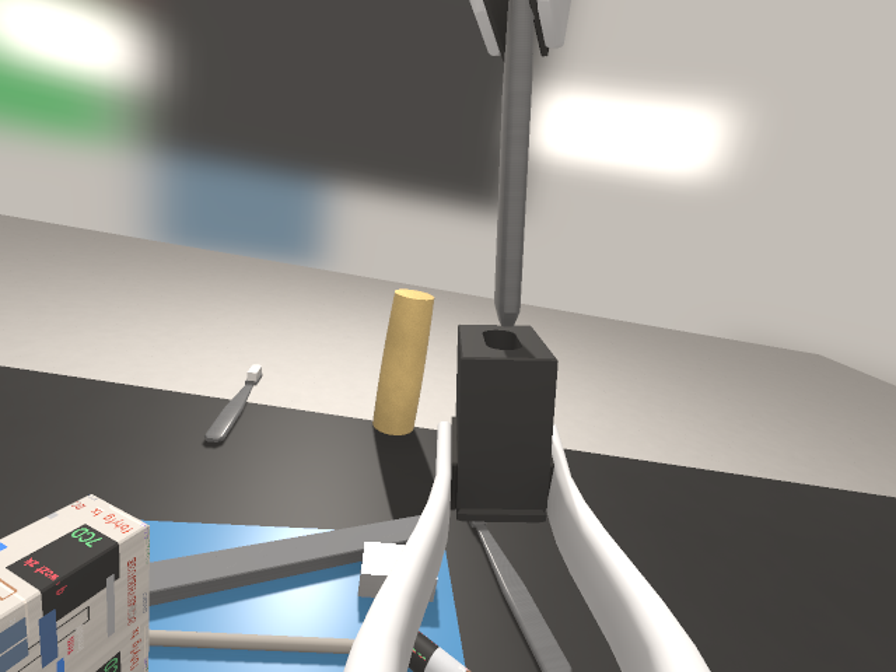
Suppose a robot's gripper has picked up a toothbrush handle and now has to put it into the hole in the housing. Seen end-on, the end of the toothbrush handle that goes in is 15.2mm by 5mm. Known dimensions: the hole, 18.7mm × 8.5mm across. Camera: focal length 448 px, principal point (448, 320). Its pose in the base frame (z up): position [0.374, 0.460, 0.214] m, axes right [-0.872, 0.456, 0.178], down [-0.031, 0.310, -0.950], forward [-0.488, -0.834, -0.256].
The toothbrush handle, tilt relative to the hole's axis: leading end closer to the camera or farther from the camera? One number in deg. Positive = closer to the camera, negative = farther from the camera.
0
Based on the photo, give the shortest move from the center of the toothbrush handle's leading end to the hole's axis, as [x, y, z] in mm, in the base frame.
[0.9, -0.2, -0.1]
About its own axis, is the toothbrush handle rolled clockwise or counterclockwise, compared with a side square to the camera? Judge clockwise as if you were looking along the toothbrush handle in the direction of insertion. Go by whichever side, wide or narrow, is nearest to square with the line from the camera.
counterclockwise
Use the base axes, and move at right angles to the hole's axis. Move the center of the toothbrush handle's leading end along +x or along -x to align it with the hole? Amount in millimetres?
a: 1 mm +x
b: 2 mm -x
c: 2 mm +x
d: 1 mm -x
a
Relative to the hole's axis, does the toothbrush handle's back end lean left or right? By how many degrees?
0°
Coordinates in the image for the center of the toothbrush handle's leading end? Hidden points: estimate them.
(505, 322)
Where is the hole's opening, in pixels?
(501, 339)
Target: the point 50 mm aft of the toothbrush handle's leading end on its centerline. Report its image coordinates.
(516, 99)
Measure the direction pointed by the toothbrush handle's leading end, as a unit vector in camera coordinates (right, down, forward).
[-0.02, 0.98, 0.22]
